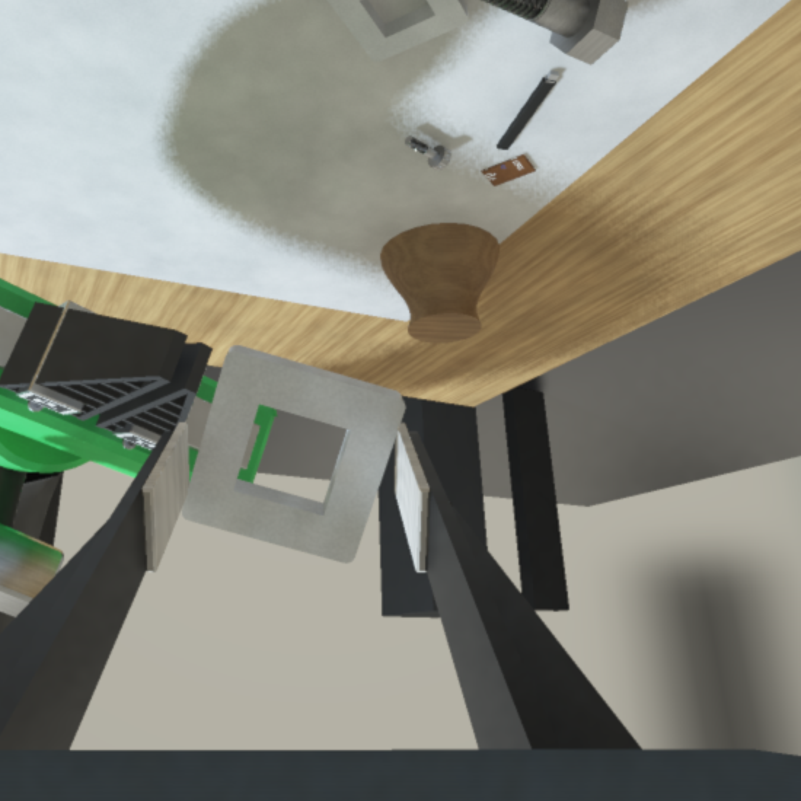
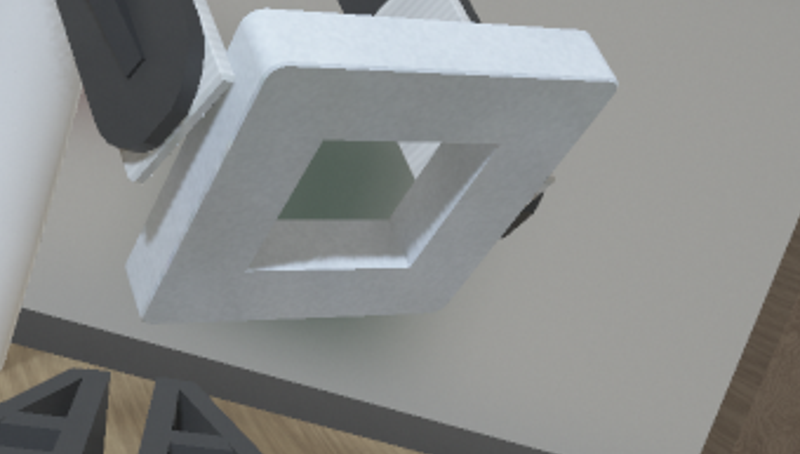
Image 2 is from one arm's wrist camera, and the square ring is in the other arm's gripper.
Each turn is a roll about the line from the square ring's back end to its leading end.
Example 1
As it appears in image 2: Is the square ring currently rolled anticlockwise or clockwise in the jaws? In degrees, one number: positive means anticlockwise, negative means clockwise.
17
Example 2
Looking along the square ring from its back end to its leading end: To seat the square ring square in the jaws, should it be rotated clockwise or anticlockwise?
anticlockwise
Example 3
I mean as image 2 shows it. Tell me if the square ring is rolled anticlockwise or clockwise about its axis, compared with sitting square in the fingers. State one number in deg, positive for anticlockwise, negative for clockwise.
17
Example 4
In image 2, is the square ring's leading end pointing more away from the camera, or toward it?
toward
